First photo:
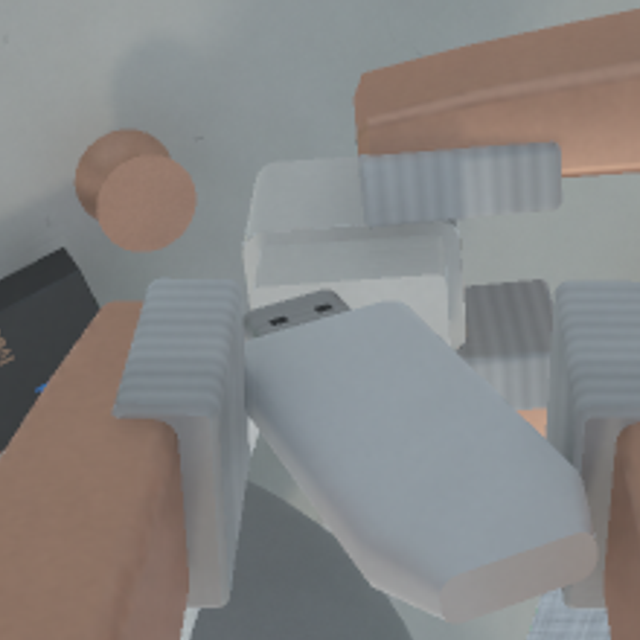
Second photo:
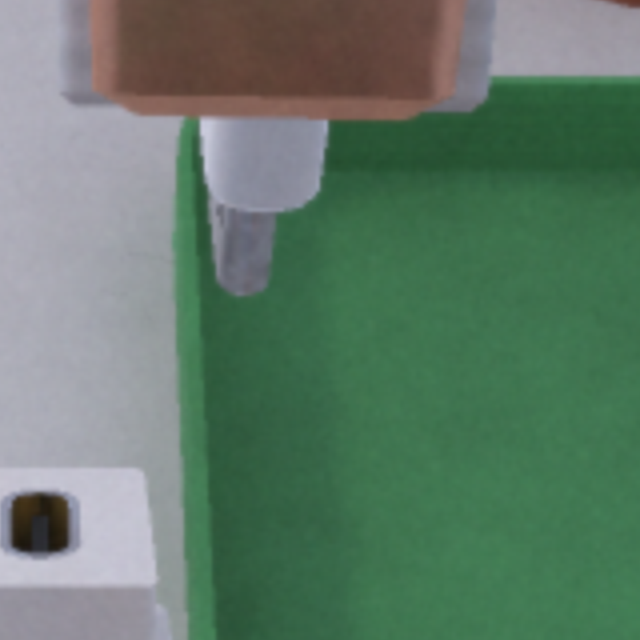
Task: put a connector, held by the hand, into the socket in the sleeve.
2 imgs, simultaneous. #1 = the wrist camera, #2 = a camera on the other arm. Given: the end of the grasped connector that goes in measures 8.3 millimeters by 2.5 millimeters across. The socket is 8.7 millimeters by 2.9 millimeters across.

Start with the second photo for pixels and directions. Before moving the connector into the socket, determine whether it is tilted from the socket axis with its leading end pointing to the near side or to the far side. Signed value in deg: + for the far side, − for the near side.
23

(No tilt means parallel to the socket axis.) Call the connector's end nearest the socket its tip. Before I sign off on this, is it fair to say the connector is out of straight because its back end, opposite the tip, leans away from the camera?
No

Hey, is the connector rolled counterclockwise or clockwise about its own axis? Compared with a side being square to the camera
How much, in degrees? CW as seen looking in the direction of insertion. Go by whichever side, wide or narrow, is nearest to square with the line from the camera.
8° counterclockwise

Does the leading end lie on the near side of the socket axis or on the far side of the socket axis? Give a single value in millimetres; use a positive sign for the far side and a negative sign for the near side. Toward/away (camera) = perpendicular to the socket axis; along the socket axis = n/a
4.3

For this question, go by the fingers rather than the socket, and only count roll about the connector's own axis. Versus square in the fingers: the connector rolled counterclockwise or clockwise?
counterclockwise
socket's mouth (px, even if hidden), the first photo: (353, 336)
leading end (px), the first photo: (289, 312)
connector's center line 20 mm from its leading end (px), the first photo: (386, 424)
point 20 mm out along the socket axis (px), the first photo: (347, 461)
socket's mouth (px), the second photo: (39, 523)
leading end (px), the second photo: (237, 245)
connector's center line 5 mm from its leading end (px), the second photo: (247, 156)
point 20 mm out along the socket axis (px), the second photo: (39, 109)
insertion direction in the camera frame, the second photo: [0.00, 0.88, 0.48]
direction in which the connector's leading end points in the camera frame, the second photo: [-0.02, 0.62, 0.78]
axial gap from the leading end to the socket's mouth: 12.9 mm
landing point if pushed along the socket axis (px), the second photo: (227, 497)
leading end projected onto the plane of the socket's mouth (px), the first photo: (298, 240)

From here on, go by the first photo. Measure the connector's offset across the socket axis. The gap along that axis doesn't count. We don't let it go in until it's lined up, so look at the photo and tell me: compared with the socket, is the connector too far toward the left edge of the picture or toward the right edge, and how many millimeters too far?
Toward the left edge, 5.5 mm

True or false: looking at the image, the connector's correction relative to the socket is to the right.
True

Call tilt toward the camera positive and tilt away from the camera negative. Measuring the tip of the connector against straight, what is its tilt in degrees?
-6°
